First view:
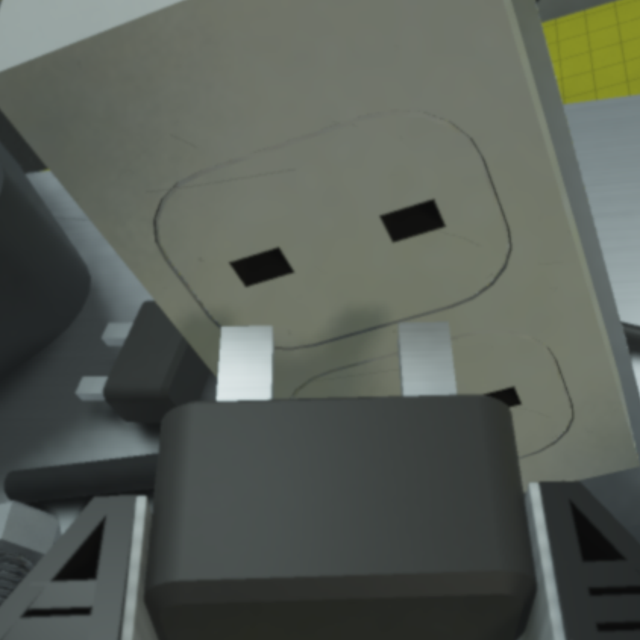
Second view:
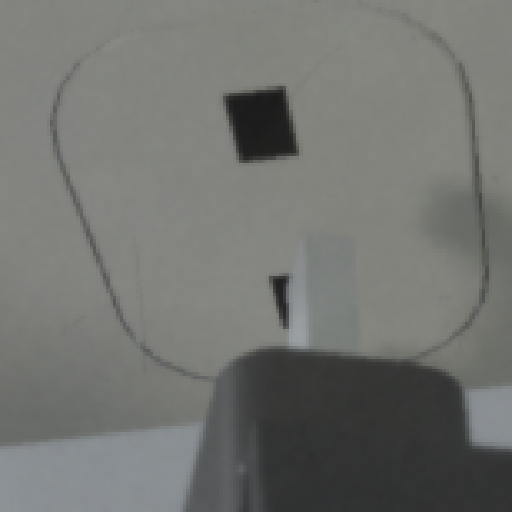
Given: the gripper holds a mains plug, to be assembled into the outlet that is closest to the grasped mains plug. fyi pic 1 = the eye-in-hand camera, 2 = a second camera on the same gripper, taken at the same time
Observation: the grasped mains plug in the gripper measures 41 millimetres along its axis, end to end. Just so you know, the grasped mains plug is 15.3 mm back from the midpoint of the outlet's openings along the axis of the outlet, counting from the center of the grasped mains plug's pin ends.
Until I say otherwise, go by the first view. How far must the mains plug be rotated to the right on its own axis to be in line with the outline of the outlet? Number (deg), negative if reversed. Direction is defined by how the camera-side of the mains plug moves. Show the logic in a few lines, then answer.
Across its leading end, its midline runs from (223, 334) to (447, 329)
Matched to the outlet, that would run from (235, 360) to (442, 302)
So it's rolled about 21° to the right
Answer: -21
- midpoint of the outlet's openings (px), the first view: (335, 244)
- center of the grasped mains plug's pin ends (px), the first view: (335, 332)
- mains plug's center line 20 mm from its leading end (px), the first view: (338, 462)
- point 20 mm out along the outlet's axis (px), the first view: (338, 357)
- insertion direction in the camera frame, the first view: [-0.04, -0.81, 0.59]
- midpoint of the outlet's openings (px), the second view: (283, 218)
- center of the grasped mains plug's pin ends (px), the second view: (292, 347)
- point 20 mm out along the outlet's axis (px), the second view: (288, 386)
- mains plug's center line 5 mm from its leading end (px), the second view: (293, 392)
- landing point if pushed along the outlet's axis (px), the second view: (288, 221)
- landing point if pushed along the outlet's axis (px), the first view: (333, 247)
